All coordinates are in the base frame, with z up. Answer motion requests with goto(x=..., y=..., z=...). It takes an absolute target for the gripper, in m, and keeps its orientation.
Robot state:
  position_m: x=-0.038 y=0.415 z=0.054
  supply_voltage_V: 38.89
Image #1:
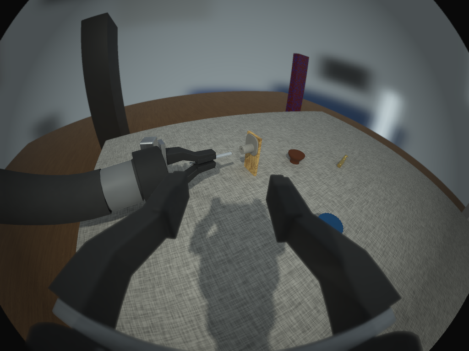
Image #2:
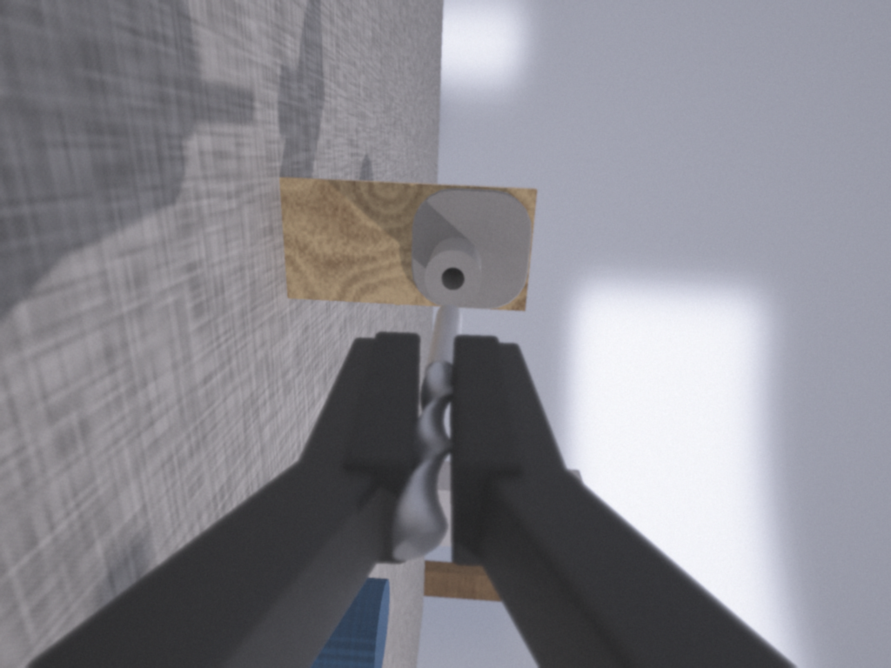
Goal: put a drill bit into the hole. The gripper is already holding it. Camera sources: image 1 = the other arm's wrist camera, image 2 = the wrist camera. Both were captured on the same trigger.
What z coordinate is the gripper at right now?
0.054 m
